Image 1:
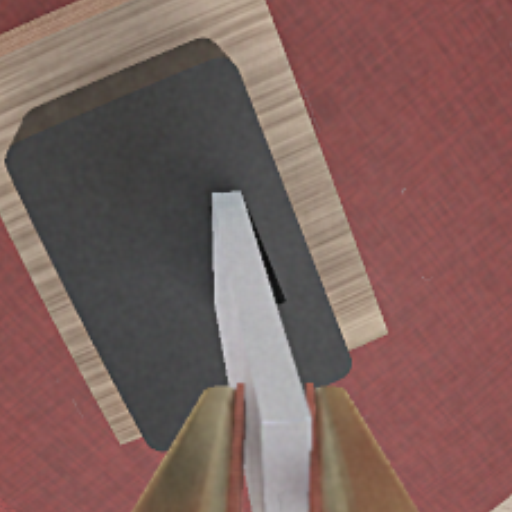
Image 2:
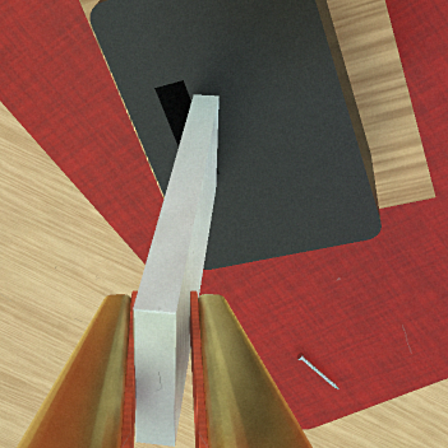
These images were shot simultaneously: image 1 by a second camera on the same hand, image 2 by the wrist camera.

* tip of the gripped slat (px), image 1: (227, 248)
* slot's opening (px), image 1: (248, 255)
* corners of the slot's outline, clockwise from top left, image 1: (208, 207), (241, 193), (286, 301), (254, 315)
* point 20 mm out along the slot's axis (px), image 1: (263, 290)
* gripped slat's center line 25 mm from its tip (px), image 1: (239, 300)
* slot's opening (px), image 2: (187, 131)
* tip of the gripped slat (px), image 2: (205, 142)
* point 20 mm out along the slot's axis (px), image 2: (175, 171)
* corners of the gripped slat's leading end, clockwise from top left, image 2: (193, 94), (219, 95), (216, 188), (192, 186)
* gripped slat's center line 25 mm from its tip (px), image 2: (195, 189)
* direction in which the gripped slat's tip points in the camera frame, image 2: [0.14, -0.40, 0.90]
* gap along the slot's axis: 1.0 mm
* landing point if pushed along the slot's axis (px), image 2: (205, 140)
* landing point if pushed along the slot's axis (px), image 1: (226, 247)

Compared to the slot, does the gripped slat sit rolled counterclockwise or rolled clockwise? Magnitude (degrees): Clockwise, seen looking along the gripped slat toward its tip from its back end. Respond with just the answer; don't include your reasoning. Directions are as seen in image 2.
20° clockwise

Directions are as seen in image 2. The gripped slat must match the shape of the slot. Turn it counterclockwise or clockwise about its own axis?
counterclockwise

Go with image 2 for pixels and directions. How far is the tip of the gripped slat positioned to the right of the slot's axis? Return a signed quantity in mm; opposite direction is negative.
5.1

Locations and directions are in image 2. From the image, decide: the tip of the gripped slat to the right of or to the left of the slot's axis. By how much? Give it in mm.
5.1 mm right

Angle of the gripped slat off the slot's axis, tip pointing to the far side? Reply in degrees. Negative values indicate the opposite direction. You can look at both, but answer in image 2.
3

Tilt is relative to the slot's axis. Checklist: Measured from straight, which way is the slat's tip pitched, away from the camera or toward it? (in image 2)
The tip is pitched 3° away from the camera.

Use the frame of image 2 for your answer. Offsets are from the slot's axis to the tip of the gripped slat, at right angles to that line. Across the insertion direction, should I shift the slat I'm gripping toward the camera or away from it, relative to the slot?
I should shift it toward the camera.

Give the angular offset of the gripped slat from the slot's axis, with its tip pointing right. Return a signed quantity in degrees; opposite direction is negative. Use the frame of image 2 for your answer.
-1
